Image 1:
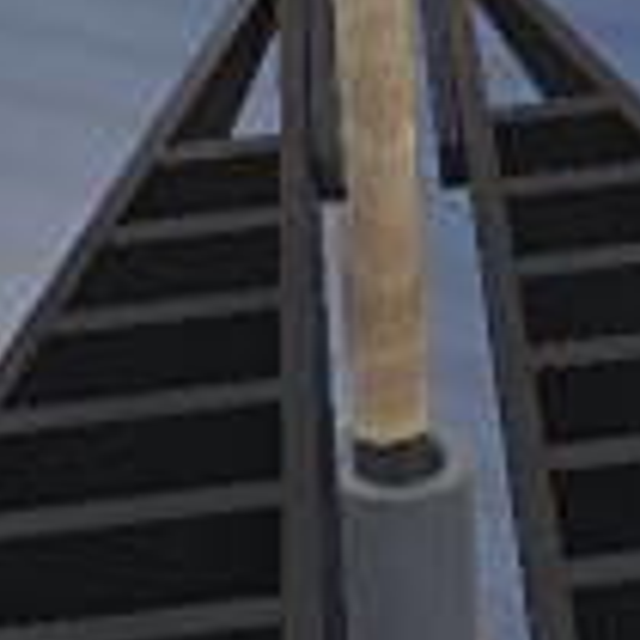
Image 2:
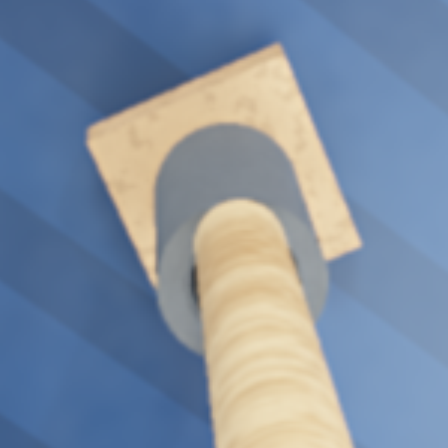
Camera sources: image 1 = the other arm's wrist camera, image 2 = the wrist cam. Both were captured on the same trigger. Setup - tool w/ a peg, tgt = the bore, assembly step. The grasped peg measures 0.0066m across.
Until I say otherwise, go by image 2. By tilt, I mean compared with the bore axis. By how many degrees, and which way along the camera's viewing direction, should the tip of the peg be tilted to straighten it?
3.0° toward the camera
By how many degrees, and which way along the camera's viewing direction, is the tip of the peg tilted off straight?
3.0° away from the camera
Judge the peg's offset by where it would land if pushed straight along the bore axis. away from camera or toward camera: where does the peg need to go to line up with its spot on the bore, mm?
away from camera, 3.5 mm
